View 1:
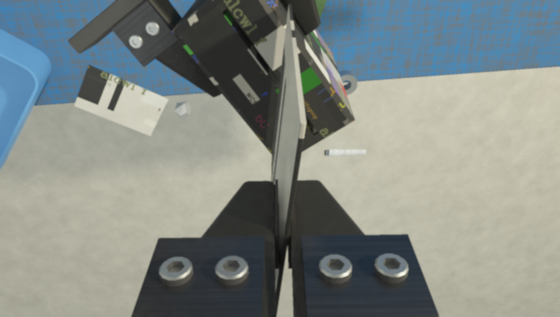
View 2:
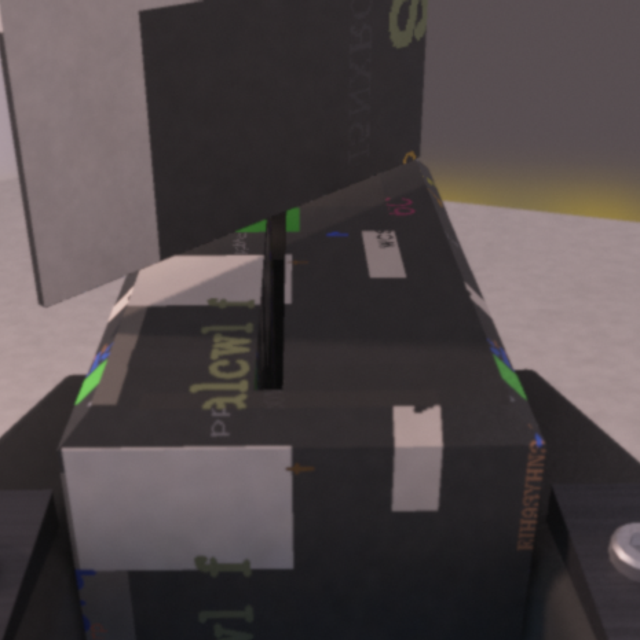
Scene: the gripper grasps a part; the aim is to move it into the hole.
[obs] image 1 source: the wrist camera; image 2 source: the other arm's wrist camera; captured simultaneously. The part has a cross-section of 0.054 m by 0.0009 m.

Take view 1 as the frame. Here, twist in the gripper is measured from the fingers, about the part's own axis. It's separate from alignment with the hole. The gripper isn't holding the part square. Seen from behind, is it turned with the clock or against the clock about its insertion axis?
It's turned with the clock.

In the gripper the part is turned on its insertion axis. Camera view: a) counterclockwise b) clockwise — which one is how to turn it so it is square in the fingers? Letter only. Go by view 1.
a

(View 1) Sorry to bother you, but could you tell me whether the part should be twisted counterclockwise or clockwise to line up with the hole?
Counterclockwise

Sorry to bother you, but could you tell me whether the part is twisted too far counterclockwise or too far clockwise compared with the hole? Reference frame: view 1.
Clockwise

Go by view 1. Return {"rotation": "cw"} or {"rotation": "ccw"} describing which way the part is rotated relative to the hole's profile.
{"rotation": "cw"}

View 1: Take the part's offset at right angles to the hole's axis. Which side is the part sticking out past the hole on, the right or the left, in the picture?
right

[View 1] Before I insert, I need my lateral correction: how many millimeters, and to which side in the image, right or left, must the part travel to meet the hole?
2.5 mm, left

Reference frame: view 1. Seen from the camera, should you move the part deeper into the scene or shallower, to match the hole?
Shallower

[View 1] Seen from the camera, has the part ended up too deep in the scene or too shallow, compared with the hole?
Too deep
